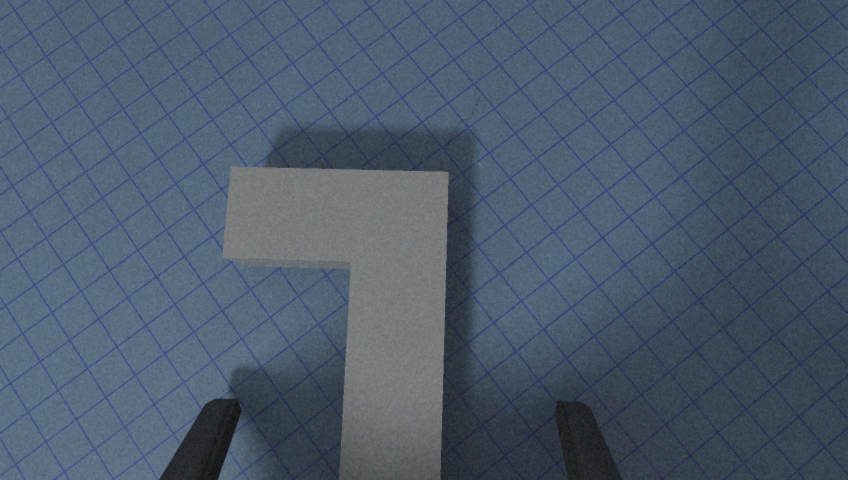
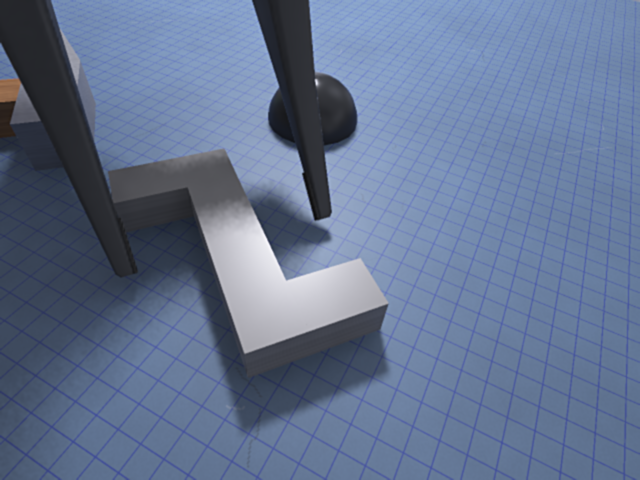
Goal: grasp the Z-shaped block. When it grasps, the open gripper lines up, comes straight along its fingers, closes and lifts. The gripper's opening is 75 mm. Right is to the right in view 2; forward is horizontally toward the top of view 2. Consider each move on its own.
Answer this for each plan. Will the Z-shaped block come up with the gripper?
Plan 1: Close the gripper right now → Yes.
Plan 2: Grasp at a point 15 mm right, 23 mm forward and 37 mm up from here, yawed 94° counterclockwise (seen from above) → No.
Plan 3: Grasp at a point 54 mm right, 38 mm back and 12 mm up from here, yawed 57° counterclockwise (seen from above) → No.
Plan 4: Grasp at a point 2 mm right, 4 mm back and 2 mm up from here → Yes.
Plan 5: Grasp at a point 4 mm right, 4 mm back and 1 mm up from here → Yes.
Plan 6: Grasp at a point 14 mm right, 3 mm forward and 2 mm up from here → Yes.
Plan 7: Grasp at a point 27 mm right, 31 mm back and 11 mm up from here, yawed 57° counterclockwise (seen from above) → No.
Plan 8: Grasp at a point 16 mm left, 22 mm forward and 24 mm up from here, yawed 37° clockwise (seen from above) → No.
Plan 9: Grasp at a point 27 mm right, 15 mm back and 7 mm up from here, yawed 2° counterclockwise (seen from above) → Yes.
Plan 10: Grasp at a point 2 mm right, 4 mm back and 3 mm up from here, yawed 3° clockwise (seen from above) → Yes.
